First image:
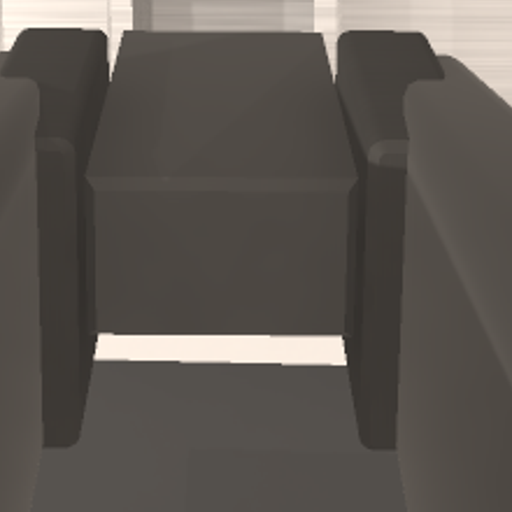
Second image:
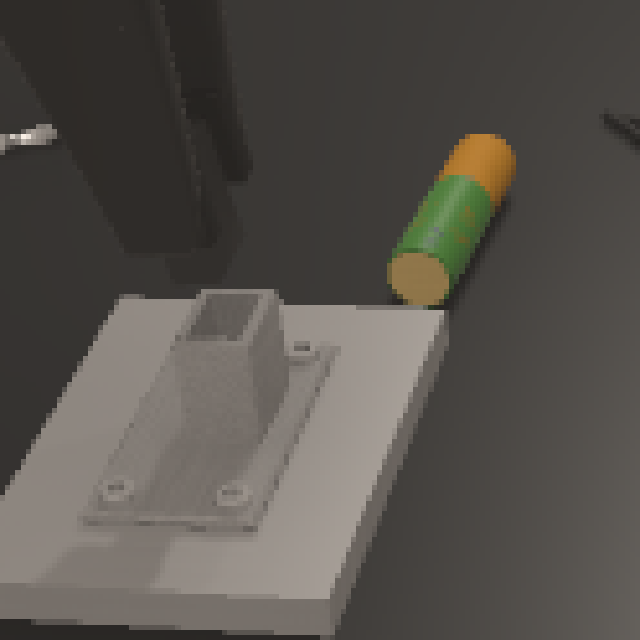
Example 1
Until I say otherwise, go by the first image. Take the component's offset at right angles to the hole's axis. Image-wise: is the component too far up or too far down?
Too far down

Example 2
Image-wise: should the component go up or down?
Up

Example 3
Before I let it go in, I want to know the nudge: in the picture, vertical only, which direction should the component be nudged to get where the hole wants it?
Up

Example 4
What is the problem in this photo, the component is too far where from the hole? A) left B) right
B

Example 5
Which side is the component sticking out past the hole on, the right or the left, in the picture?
right

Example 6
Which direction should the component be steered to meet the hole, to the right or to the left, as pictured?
It should be steered to the left.

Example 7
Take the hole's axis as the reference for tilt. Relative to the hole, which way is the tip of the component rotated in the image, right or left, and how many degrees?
Left, 4.6 degrees

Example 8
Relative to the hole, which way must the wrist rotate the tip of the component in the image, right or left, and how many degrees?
Right, 4.6 degrees

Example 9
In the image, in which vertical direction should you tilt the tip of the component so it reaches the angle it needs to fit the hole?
Down
